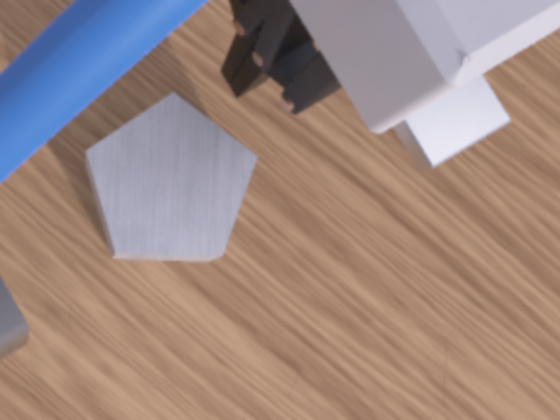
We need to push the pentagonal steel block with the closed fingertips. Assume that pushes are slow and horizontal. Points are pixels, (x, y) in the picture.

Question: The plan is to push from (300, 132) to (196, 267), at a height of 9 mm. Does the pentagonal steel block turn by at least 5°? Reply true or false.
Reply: true

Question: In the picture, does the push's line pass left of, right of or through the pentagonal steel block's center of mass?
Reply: Right of it
